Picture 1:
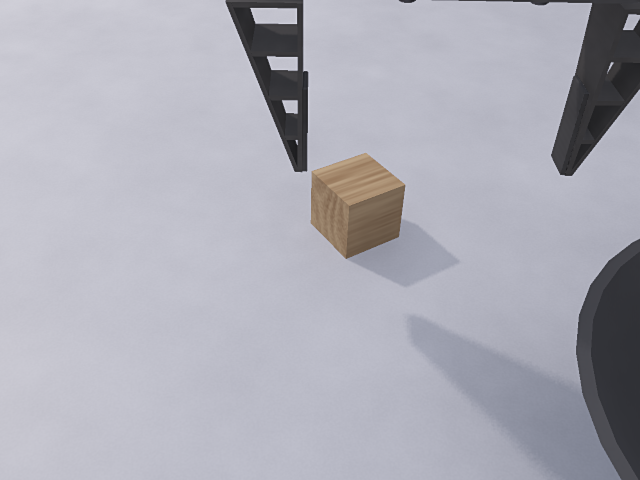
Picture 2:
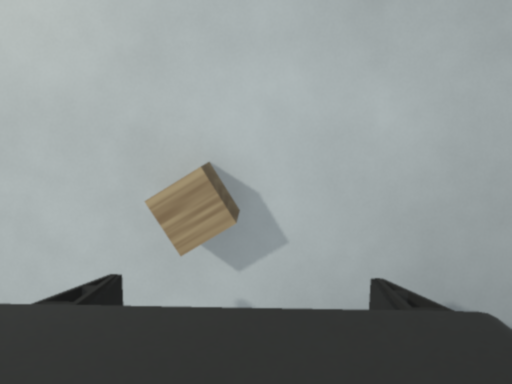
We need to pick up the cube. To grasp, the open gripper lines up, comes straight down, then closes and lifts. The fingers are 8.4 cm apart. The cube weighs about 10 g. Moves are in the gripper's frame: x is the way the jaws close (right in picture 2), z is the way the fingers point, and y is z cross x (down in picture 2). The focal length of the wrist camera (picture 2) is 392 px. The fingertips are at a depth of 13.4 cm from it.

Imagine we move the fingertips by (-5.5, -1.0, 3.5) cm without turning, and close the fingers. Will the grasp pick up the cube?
No.

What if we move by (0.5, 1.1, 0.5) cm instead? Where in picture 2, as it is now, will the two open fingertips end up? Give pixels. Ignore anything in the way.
(143, 313) and (378, 317)

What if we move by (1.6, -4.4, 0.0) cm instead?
(168, 161) and (428, 164)

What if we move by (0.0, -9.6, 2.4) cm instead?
(135, 13) and (366, 15)
